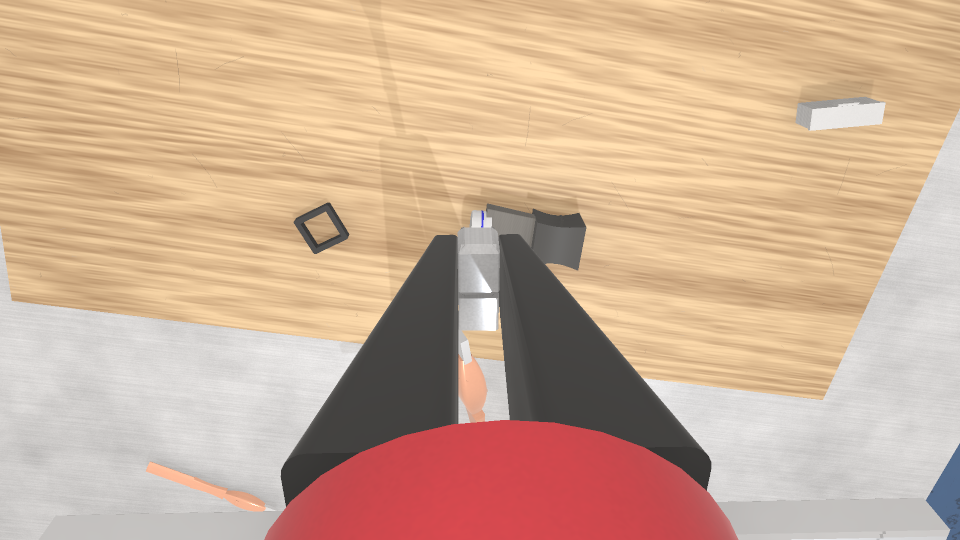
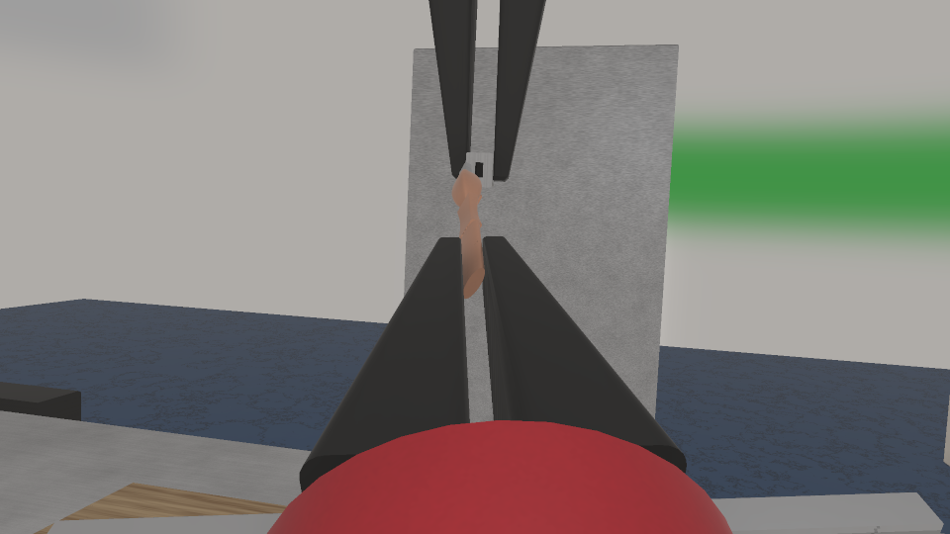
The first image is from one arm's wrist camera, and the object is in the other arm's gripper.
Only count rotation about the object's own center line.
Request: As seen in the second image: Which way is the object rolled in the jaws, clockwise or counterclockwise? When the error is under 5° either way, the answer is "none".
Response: clockwise
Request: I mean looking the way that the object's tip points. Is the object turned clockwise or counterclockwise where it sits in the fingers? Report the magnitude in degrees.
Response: 29° clockwise
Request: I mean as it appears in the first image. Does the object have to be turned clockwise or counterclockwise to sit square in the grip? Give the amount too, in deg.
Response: 29° clockwise
